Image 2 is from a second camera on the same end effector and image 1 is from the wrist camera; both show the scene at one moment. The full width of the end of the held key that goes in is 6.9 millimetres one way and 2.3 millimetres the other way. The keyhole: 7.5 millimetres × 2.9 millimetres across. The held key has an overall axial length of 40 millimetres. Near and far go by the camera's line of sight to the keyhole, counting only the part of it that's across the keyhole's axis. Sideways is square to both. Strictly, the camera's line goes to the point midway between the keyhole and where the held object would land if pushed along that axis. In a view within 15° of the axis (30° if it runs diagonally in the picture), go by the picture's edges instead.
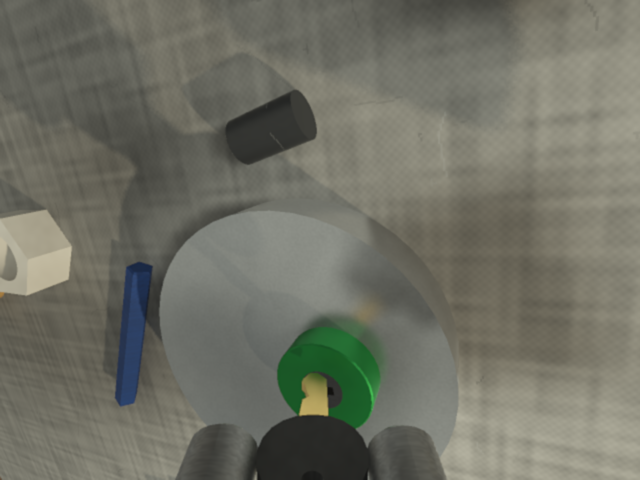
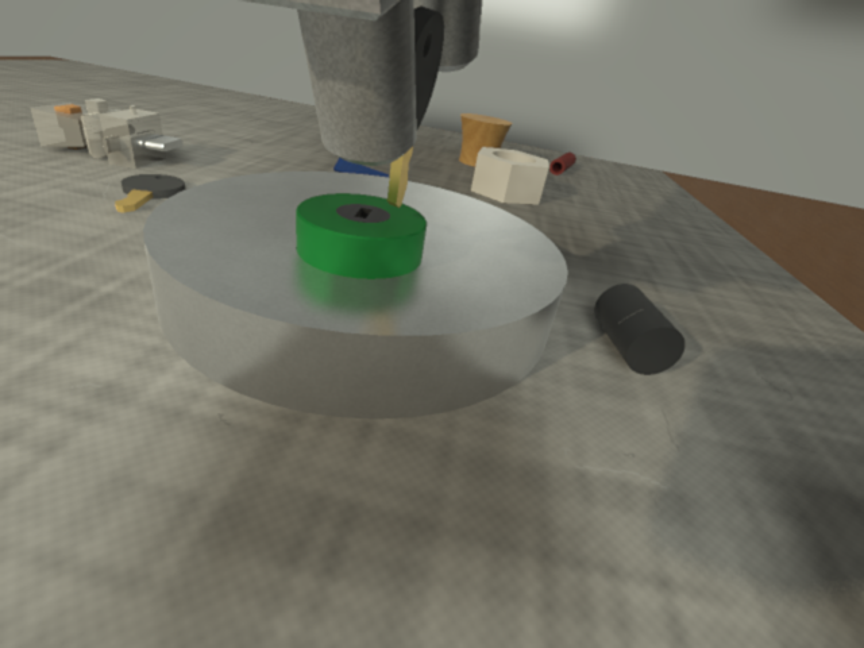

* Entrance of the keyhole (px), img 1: x=322, y=390
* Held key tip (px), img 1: x=313, y=376
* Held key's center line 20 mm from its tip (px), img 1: x=313, y=426
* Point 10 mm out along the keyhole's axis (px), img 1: x=309, y=414
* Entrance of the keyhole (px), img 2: x=363, y=213
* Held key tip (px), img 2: x=395, y=203
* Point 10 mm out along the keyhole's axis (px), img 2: x=366, y=170
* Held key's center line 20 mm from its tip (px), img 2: x=406, y=125
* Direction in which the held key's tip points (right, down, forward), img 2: [-0.17, 0.56, 0.81]
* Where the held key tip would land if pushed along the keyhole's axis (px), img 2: x=394, y=219
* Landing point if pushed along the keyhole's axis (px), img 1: x=318, y=368
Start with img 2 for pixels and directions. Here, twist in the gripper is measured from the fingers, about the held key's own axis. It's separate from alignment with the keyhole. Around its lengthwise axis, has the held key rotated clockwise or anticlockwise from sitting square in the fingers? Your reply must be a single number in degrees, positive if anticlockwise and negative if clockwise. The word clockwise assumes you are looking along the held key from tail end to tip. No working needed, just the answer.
0
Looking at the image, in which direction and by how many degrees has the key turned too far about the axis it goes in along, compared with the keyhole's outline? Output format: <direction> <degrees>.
clockwise 10
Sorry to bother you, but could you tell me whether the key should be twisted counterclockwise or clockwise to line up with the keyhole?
Counterclockwise
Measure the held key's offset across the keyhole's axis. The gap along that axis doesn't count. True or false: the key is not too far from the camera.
True
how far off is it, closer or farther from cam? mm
closer, 1.7 mm
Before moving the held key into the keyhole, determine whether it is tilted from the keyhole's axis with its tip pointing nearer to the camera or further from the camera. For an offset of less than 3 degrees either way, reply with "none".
Further
